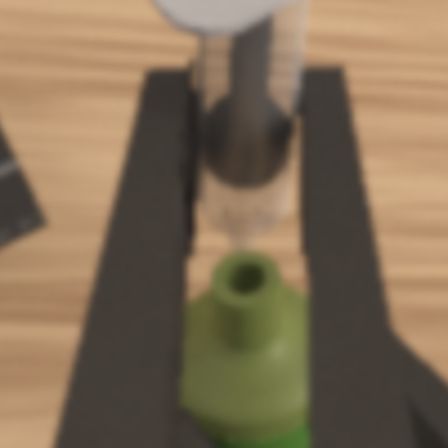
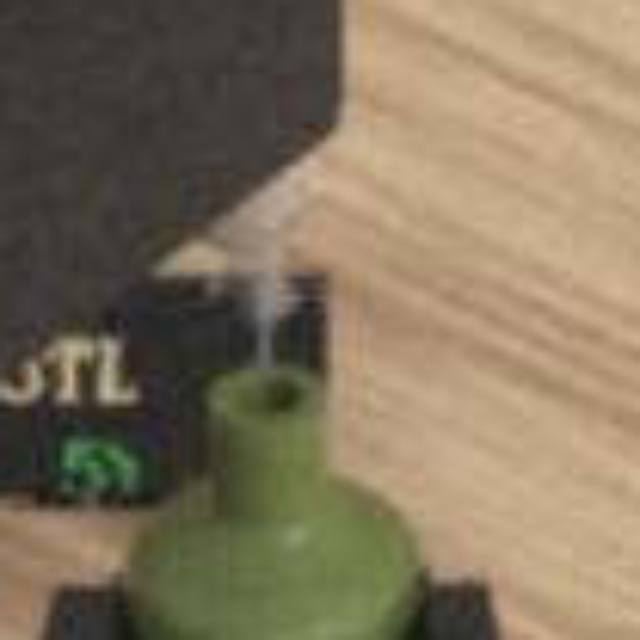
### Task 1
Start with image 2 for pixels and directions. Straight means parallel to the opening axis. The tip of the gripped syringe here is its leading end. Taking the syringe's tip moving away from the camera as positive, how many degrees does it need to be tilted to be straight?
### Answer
-14°
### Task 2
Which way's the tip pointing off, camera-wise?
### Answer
Away from the camera.
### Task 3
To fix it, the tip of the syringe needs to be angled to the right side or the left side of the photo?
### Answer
It needs to be angled to the left side.
